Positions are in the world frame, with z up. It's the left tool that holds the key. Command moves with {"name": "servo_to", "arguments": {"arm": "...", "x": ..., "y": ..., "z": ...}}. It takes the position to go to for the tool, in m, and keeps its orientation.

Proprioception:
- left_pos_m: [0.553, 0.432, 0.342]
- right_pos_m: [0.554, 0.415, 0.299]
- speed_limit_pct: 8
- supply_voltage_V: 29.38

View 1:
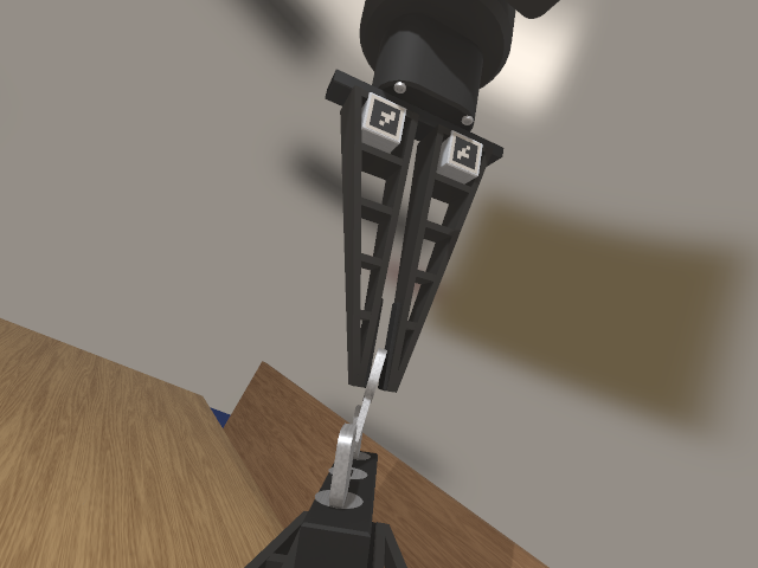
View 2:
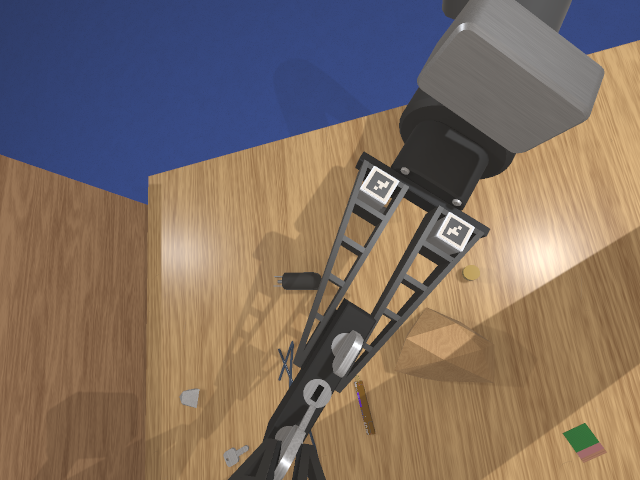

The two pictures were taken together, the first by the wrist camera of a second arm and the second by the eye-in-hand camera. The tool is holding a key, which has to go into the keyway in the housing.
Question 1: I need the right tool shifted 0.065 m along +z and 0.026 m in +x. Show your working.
Now at [0.554, 0.415, 0.299]
Move by [0.026, 0.000, 0.065]
x: 0.554 + 0.026 = 0.580
y: 0.415 + 0.000 = 0.415
z: 0.299 + 0.065 = 0.364
=> {"name": "servo_to", "arguments": {"arm": "right", "x": 0.580, "y": 0.415, "z": 0.364}}
